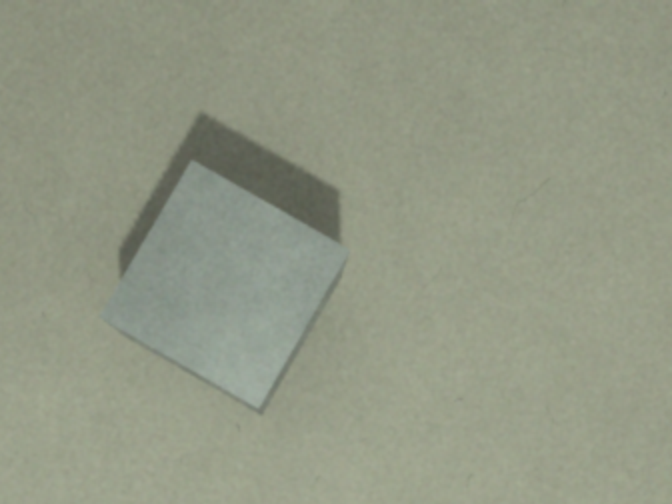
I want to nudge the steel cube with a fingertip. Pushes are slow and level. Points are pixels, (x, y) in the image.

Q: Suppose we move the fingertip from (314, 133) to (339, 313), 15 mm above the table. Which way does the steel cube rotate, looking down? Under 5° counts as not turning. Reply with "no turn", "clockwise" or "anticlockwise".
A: clockwise
